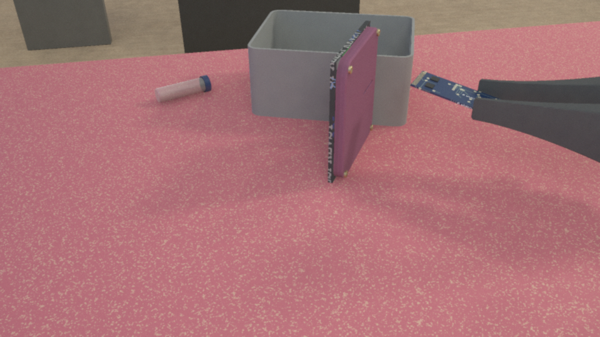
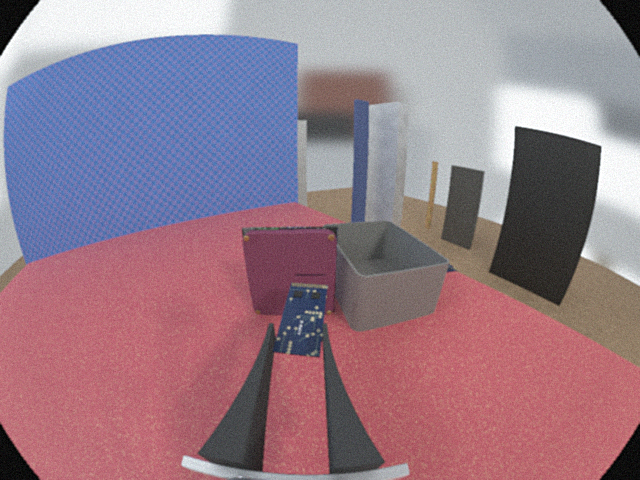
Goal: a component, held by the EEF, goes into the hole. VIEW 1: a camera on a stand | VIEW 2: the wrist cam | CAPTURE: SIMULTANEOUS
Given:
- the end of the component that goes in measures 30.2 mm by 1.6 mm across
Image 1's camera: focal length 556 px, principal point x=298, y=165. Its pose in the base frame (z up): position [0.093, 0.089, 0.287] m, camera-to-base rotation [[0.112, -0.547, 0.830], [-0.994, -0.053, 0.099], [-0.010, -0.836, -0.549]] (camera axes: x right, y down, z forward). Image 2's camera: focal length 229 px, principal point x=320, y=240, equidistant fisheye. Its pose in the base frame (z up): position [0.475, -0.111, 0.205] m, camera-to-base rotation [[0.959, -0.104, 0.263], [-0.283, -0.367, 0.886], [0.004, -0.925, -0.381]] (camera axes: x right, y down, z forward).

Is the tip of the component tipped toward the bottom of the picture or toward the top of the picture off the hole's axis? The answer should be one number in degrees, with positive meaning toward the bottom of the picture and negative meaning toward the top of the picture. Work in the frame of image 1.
-12.1

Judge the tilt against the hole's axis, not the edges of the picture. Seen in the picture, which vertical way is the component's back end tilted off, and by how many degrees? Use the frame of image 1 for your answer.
Down, 12.1°

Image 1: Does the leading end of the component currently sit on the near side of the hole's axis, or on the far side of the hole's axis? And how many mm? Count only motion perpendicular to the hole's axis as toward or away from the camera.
Near side, 6.5 mm

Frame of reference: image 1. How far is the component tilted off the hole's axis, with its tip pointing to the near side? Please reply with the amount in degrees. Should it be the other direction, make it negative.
-2.3

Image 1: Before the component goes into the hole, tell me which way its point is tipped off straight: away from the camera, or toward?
Away

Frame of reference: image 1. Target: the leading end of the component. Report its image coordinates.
x=416, y=78

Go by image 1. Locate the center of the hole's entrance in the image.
x=368, y=87

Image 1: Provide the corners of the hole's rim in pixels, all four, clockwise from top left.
x=372, y=78, x=372, y=81, x=363, y=96, x=363, y=93

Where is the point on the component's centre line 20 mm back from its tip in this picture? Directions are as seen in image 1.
x=440, y=86

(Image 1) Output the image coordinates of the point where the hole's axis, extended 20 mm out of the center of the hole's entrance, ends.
x=391, y=90

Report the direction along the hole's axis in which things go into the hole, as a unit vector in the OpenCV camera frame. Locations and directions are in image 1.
[-0.93, -0.19, 0.31]

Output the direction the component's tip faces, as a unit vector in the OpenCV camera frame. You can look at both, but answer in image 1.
[-0.87, -0.39, 0.30]

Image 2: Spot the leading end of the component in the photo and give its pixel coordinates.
x=309, y=284

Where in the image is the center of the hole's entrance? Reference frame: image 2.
x=310, y=275

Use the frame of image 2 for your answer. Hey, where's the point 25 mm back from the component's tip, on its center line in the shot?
x=304, y=307

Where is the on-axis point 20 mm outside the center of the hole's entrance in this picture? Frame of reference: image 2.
x=310, y=286

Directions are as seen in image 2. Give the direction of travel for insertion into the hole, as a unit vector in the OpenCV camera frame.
[-0.03, -0.38, 0.92]

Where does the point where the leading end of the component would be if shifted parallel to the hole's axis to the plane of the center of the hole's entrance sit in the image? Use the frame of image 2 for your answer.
x=309, y=262

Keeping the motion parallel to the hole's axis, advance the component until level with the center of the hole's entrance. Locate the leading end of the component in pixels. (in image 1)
x=368, y=71
